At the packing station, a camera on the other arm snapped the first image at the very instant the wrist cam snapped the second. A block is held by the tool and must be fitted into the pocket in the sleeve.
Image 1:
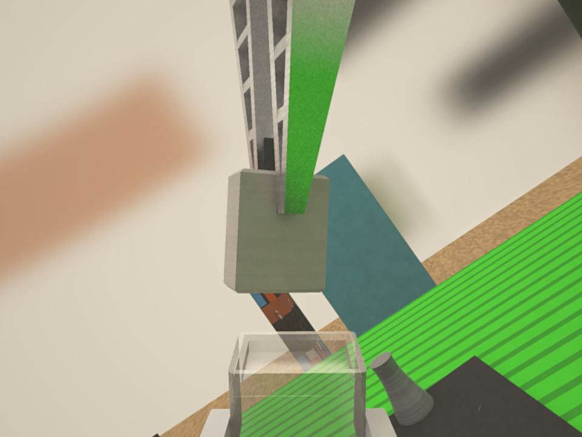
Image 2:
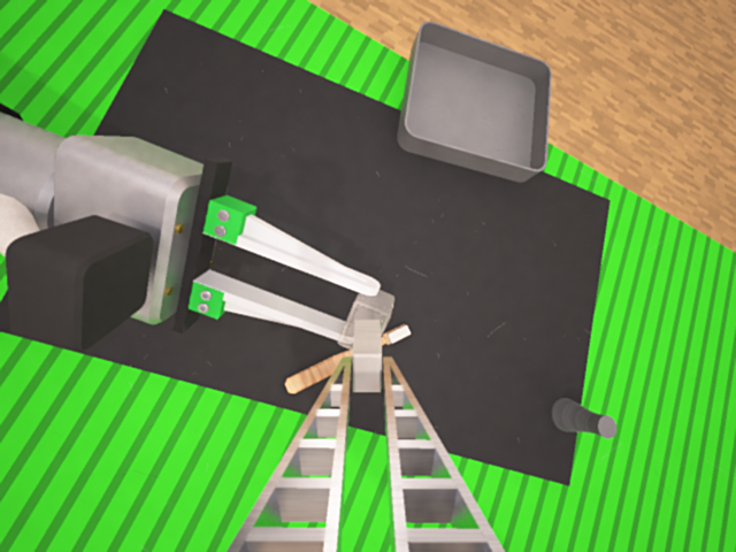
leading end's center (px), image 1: (273, 289)
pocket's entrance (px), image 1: (297, 350)
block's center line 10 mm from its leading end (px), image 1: (275, 243)
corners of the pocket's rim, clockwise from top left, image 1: (248, 336), (345, 335), (353, 366), (241, 367)
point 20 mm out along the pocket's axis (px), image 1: (296, 261)
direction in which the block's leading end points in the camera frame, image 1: [-0.04, 1.00, -0.02]
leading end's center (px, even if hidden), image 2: (367, 336)
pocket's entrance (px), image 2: (363, 330)
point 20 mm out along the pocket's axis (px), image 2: (355, 351)
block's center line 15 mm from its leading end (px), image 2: (367, 358)
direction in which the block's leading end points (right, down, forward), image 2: [0.00, -0.44, 0.90]
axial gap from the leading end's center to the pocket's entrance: 13 mm
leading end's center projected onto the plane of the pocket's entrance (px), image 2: (371, 323)
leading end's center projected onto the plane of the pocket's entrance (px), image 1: (274, 345)

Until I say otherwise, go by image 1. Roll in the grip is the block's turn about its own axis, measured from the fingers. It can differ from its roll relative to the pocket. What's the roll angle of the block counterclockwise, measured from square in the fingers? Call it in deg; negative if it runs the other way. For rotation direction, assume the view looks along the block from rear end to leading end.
0

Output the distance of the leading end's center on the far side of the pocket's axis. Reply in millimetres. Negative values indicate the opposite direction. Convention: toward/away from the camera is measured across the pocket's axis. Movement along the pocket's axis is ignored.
3

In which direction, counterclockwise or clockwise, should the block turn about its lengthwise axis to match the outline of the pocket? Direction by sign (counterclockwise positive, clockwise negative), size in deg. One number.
-21

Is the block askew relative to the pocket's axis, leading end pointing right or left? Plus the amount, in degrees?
3 deg left

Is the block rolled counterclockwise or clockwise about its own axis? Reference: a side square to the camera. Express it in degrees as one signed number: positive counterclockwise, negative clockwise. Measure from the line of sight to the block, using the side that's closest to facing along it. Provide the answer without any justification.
18

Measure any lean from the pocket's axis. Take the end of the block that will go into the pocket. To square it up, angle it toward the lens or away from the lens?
Away from the lens

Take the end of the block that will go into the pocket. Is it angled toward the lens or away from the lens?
Toward the lens
